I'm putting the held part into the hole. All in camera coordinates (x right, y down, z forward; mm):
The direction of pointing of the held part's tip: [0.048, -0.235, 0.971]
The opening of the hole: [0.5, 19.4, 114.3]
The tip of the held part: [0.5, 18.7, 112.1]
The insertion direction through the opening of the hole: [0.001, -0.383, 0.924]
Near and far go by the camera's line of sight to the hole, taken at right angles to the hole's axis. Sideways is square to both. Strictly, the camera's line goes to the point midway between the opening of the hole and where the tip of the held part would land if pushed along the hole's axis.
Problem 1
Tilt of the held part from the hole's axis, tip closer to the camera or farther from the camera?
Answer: farther

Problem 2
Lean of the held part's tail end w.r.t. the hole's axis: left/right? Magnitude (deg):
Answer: 3° left

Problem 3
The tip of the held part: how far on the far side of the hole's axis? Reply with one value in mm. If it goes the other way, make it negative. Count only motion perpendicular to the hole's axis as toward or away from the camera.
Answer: -1
